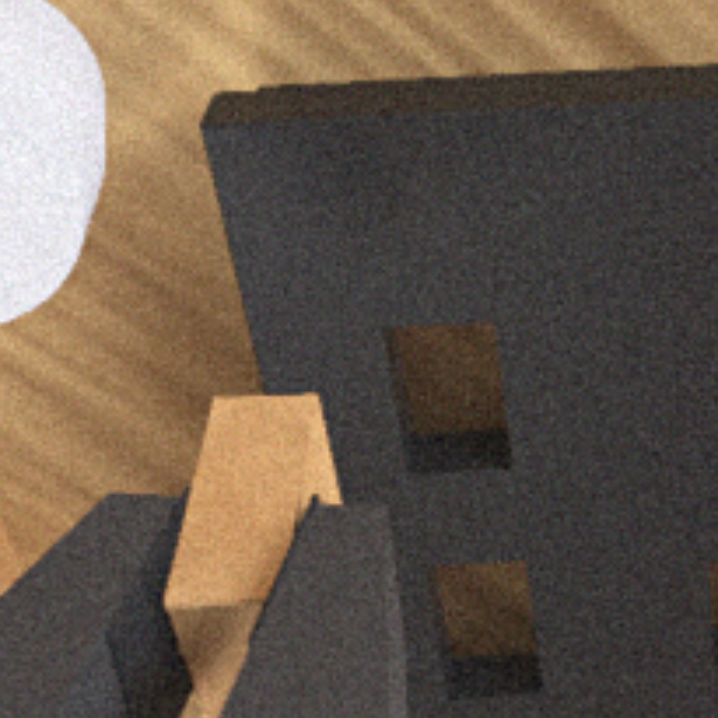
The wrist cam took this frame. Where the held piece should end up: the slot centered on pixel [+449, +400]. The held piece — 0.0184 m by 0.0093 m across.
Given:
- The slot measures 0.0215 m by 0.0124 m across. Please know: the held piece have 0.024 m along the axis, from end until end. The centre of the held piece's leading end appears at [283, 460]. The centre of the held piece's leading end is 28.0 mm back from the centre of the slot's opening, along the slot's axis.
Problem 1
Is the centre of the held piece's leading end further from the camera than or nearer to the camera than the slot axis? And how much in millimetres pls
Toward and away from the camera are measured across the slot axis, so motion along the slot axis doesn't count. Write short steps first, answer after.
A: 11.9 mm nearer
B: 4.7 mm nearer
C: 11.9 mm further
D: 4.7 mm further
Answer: Leading end at [283, 460], slot at [449, 400]
Gap along the axis ≈ 28.0 mm
Pushed straight in, it lands at [325, 293]
Its miss has a component of 84.5 px nearer to the camera
Scale that way ≈ 7.13 px/mm
Offset = 84.5 / 7.13 = 11.9 mm
Final answer: A

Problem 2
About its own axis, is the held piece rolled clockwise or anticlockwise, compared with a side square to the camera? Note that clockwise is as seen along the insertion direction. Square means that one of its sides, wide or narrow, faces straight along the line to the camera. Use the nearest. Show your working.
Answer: Across its leading end, its midline runs from [233, 462] to [332, 459]
Square to the camera, that would run from [232, 453] to [332, 468]
So it's rolled about 16° anticlockwise
Final answer: Anticlockwise

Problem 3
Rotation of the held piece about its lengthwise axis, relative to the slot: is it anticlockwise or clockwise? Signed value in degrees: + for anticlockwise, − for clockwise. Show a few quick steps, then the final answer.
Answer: Across its leading end, its midline runs from [233, 462] to [332, 459]
Matched to the slot, that would run from [233, 463] to [332, 458]
So it's rolled about 2° clockwise
Final answer: -2

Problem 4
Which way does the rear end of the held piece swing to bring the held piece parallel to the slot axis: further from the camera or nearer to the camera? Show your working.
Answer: If it were straight, the held piece would be seen about 42° from end-on
It's seen about 49° from end-on
Its rear end leans 49 - 42 = 7° further from the camera, so its leading end points nearer to the camera
Final answer: Nearer

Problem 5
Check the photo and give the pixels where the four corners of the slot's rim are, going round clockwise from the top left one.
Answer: [381, 328], [493, 321], [513, 468], [408, 474]

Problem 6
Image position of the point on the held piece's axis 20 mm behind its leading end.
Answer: [249, 635]

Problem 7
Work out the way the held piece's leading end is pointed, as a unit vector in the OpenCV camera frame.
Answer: [-0.06, -0.67, 0.74]

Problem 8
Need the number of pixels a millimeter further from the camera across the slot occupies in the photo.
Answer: 6.8

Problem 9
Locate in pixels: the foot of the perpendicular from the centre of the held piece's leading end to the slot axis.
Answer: [427, 573]

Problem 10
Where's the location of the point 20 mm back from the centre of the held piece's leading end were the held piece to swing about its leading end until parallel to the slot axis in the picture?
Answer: [244, 614]

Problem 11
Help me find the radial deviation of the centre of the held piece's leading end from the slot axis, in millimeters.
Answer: 19.6 mm

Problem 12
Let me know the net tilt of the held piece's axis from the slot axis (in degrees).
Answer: 8 degrees
